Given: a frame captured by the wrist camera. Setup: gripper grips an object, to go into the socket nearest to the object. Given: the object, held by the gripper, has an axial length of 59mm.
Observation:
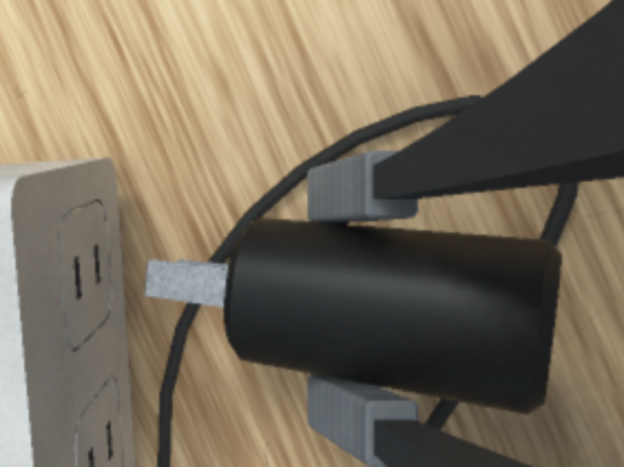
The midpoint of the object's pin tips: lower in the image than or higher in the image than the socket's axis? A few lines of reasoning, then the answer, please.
Leading end at (162, 276), socket at (87, 270)
Gap along the axis ≈ 13.6 mm
Pushed straight in, it lands at (90, 277)
Its miss has a component of 6.2 px down in the image
Scale that way ≈ 5.34 px/mm
Offset = 6.2 / 5.34 = 1.2 mm
So: Lower
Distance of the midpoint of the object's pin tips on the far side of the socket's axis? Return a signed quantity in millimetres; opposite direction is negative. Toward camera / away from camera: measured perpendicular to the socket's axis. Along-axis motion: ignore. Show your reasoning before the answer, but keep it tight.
Leading end at (162, 276), socket at (87, 270)
Gap along the axis ≈ 13.6 mm
Pushed straight in, it lands at (90, 277)
Its miss has a component of 2.8 px away from the camera
Scale that way ≈ 1.55 px/mm
Offset = 2.8 / 1.55 = 1.8 mm
So: 1.8
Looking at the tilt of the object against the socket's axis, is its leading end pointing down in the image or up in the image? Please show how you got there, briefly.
Leading end at (162, 276)
50 mm back along its center line: (475, 317)
If it were straight, that would be at (472, 273)
The difference has a component of 42.4 px down in the image
At about 6.57 px/mm, that's 42.4 / 6.57 = 6.5 mm
Its back end leans asin(6.5 / 50) = 7° that way, so its leading end points up in the image
So: Up
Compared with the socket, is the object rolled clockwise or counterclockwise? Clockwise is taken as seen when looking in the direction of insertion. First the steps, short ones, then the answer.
Across its leading end, its midline runs from (160, 293) to (164, 259)
Matched to the socket, that would run from (162, 293) to (162, 259)
So it's rolled about 10° clockwise
So: Clockwise
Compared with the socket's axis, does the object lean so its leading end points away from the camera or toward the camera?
Away
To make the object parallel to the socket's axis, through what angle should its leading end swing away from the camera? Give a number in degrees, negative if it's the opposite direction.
-14
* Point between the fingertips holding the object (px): (328, 298)
